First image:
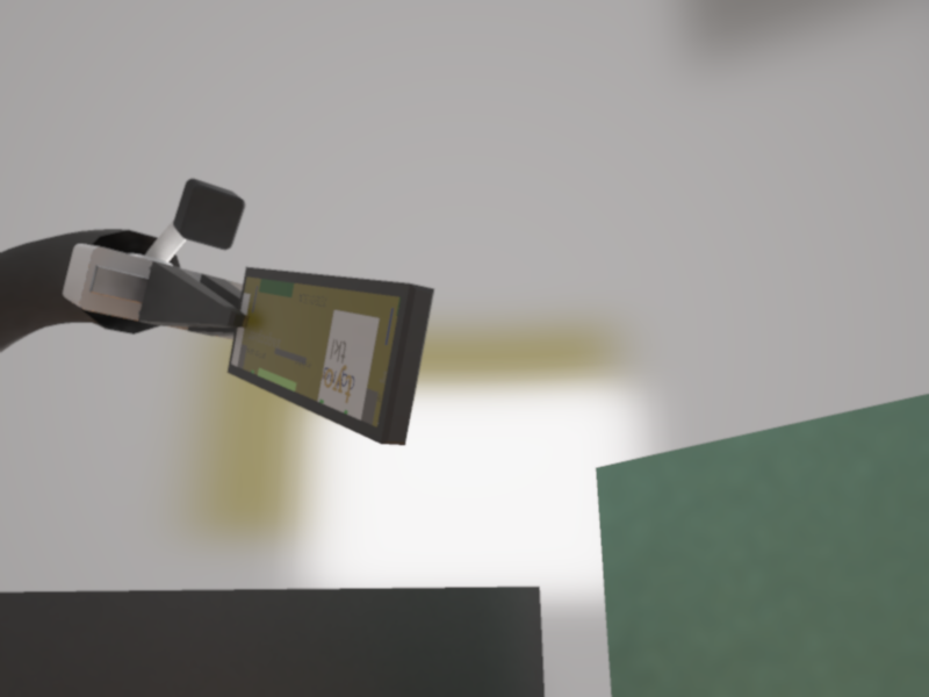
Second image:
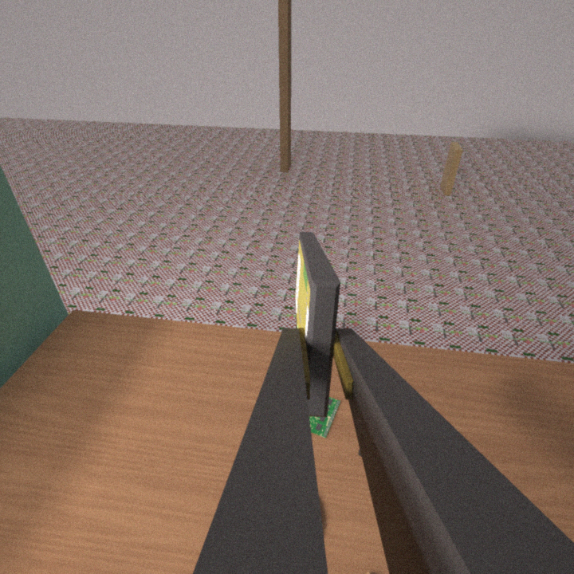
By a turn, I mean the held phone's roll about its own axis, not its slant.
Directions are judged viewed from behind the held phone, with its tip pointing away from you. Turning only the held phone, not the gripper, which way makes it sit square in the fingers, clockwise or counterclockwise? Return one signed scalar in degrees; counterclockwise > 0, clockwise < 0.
4
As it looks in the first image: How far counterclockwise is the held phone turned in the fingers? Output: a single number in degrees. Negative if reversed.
4
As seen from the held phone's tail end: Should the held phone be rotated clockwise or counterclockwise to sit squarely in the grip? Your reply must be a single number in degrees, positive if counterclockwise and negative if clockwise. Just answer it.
4
